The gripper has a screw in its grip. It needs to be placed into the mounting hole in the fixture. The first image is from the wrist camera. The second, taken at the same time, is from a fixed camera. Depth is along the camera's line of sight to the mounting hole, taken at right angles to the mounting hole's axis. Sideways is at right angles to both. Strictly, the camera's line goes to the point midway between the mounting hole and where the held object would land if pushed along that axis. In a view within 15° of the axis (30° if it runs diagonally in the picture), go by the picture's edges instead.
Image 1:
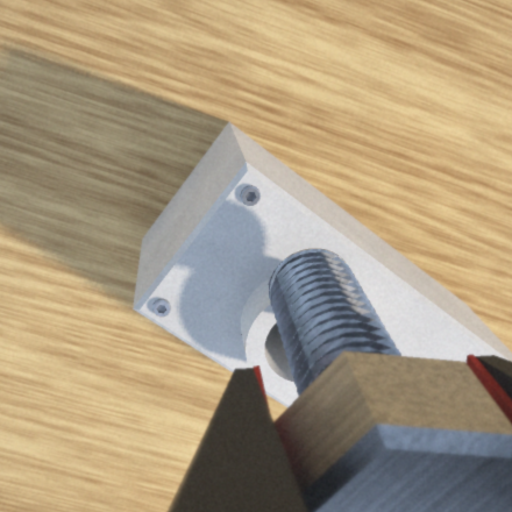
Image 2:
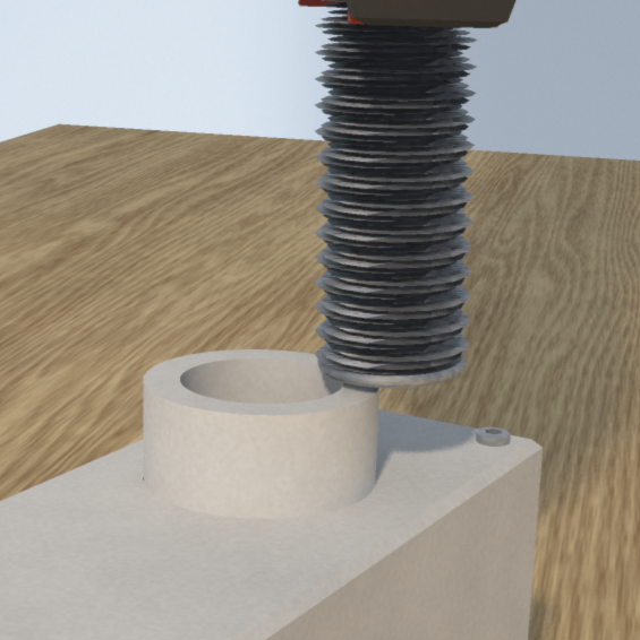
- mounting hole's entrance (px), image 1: (307, 346)
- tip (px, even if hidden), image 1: (310, 285)
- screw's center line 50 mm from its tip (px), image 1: (367, 418)
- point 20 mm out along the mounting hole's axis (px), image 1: (323, 391)
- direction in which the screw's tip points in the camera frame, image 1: [-0.02, -0.47, 0.88]
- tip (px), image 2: (391, 368)
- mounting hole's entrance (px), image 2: (261, 380)
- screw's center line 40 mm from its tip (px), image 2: (395, 54)
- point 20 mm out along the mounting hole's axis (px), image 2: (265, 226)
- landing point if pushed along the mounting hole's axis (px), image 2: (391, 378)
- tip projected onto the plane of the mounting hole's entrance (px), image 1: (309, 283)
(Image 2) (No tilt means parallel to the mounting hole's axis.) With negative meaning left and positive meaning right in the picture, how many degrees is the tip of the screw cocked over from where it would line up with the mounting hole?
2°
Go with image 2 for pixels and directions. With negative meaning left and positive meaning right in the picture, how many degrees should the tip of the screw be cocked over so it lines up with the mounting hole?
-2°
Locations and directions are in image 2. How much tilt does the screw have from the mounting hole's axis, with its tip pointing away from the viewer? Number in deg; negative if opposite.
1
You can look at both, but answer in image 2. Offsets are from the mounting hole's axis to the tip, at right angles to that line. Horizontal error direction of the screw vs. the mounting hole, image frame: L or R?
R
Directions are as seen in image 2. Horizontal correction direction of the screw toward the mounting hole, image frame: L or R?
L
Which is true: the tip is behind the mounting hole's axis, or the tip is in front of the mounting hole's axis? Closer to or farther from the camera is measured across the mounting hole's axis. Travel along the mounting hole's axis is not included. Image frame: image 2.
behind
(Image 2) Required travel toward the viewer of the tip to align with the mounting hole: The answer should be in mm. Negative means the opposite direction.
3
